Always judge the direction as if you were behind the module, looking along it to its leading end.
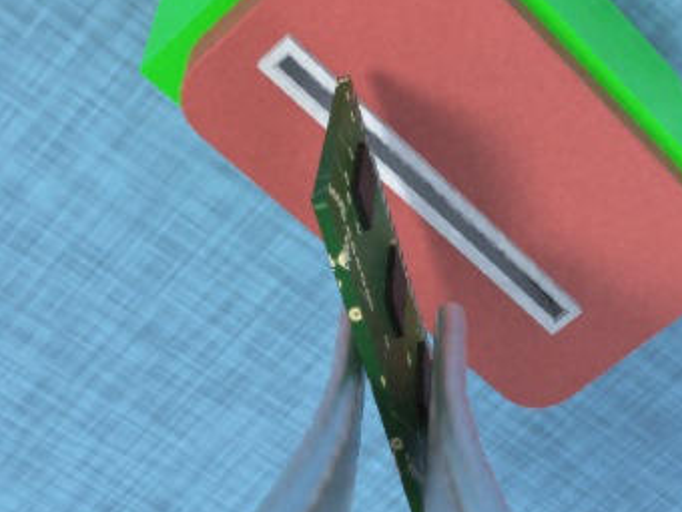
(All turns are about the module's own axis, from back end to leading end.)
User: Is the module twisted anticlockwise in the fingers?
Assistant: Yes
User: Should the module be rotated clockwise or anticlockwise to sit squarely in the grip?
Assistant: Clockwise
